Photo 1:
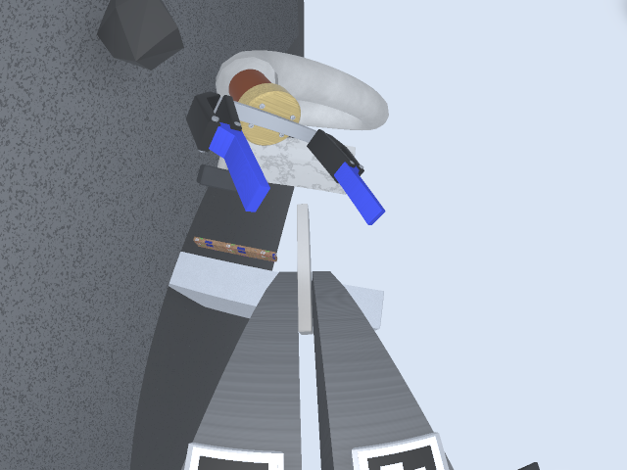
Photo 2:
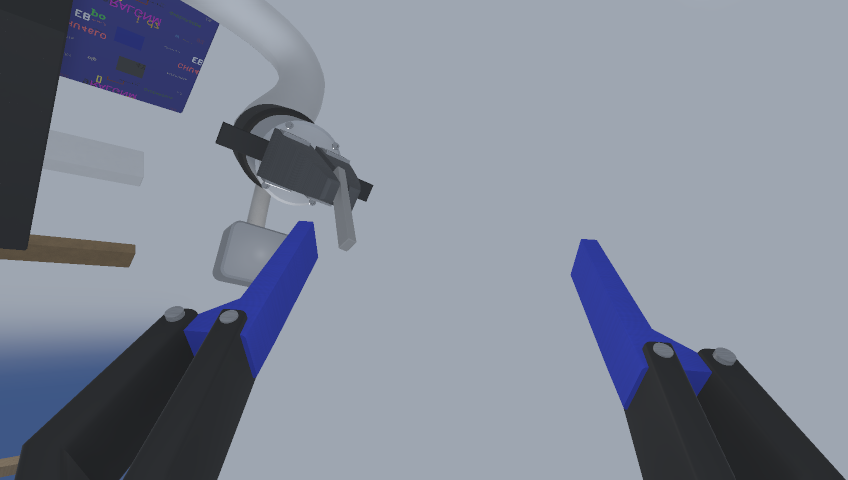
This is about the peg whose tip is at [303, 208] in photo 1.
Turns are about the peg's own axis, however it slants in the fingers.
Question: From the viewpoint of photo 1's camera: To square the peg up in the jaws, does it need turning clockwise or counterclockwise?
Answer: clockwise
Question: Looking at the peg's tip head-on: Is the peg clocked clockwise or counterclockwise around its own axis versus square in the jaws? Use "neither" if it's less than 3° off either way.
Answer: clockwise
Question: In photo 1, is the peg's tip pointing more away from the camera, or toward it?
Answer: away
